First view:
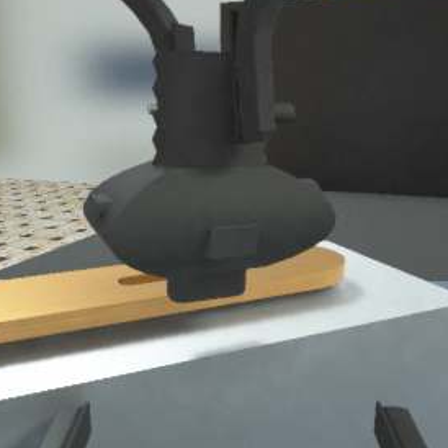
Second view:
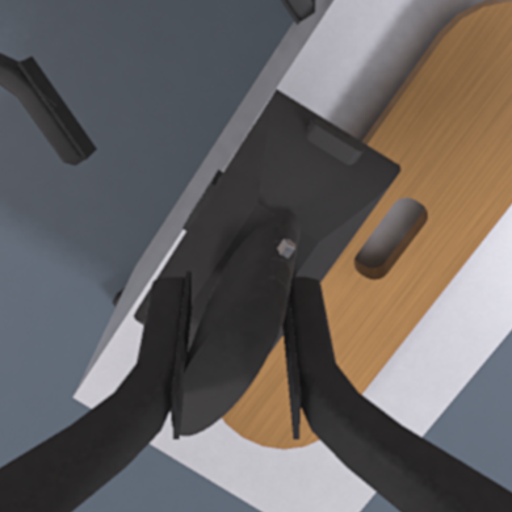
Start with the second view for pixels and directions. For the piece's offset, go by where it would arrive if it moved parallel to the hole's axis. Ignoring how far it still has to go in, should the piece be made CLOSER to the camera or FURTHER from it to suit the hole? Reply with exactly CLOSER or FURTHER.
FURTHER
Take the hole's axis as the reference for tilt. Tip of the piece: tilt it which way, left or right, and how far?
4° to the left
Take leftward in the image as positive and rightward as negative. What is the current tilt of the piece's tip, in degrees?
-4°
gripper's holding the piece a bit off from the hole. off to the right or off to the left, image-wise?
to the left
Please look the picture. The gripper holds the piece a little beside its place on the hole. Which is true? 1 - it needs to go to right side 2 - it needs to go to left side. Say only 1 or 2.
1
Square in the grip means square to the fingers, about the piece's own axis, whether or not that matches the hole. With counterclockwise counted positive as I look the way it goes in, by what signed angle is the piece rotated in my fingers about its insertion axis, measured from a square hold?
-30°
